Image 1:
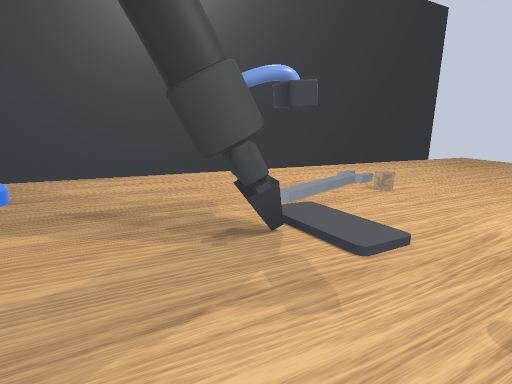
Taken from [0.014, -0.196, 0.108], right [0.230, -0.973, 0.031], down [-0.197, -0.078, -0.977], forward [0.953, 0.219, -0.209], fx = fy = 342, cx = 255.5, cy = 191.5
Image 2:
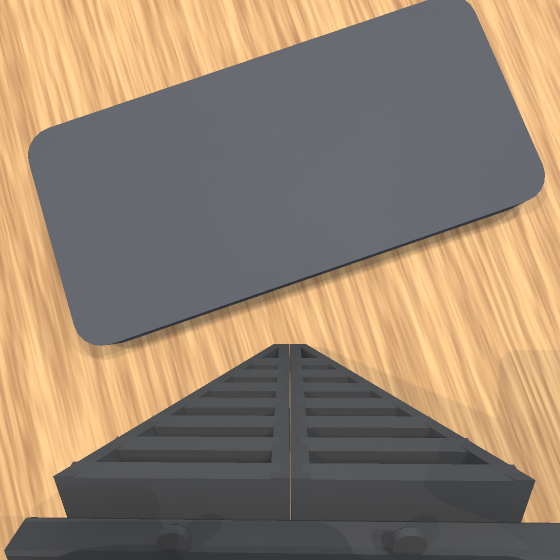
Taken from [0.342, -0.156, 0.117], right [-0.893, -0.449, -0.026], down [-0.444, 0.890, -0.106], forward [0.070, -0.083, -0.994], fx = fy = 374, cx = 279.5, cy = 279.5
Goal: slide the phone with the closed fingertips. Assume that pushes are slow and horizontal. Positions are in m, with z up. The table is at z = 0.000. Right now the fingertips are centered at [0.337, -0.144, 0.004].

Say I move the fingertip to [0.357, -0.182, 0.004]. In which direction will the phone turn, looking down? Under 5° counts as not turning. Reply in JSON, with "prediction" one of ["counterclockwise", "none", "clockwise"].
{"prediction": "none"}
